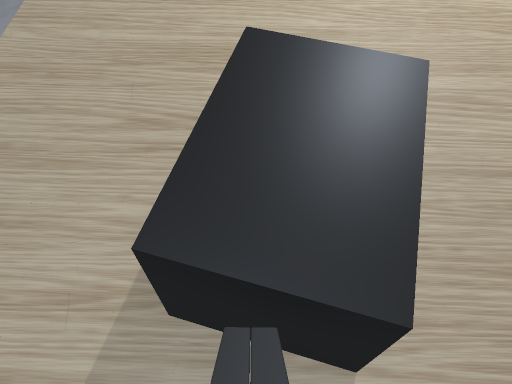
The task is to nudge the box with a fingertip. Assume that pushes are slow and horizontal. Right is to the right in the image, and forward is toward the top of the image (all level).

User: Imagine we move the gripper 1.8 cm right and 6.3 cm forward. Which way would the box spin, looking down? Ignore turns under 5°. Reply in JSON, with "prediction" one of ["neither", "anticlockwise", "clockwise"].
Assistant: {"prediction": "neither"}

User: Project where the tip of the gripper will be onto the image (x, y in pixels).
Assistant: [293, 190]

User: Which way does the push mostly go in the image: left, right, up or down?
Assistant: up

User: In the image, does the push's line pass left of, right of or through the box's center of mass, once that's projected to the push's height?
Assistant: Through it
